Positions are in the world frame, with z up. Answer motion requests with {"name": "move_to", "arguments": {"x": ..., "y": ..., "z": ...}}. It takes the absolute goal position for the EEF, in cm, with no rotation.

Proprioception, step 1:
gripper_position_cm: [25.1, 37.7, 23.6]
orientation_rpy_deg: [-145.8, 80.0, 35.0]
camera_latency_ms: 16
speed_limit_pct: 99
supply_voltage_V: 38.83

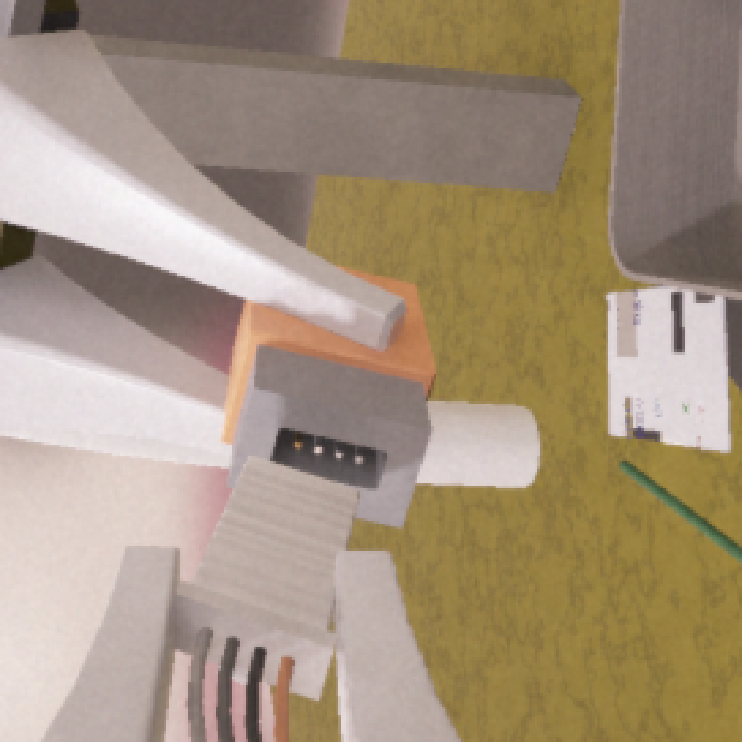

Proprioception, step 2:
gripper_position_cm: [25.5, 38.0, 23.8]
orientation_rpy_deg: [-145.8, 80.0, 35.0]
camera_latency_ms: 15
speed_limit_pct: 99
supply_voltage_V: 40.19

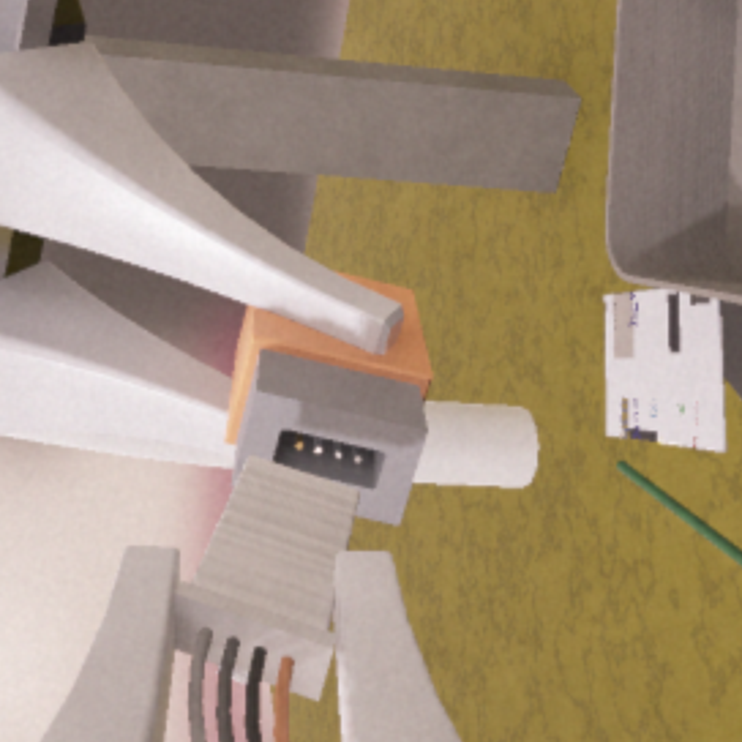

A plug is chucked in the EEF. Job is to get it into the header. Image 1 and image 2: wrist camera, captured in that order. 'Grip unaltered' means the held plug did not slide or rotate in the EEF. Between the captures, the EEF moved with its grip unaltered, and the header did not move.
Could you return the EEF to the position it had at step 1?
{"name": "move_to", "arguments": {"x": 25.1, "y": 37.7, "z": 23.6}}
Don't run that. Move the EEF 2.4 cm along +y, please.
{"name": "move_to", "arguments": {"x": 25.5, "y": 40.4, "z": 23.8}}
